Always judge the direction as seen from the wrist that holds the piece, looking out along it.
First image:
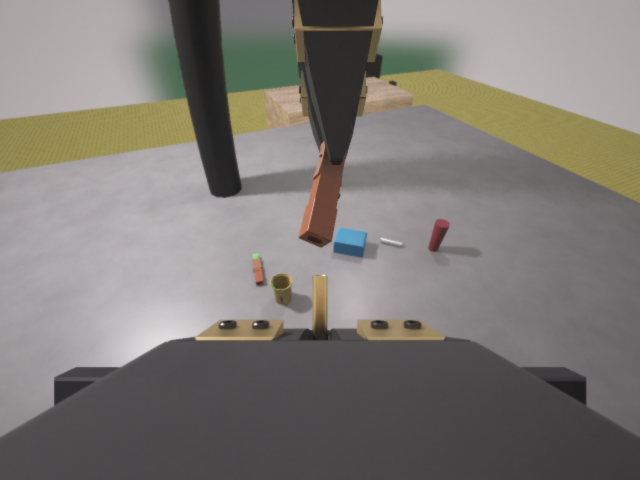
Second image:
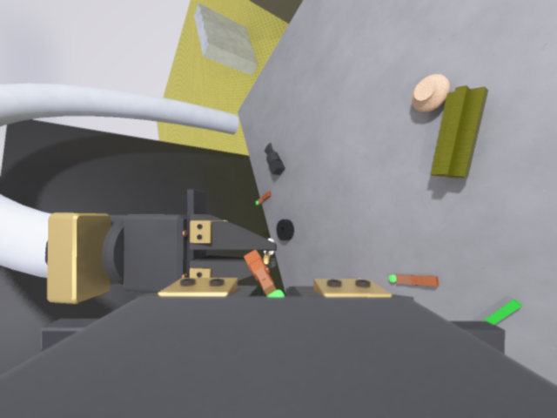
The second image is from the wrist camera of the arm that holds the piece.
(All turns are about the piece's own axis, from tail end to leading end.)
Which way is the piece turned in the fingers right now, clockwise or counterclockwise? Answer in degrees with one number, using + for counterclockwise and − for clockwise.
27
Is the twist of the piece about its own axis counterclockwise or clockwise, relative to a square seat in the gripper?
Counterclockwise
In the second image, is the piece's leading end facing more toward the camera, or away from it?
Away
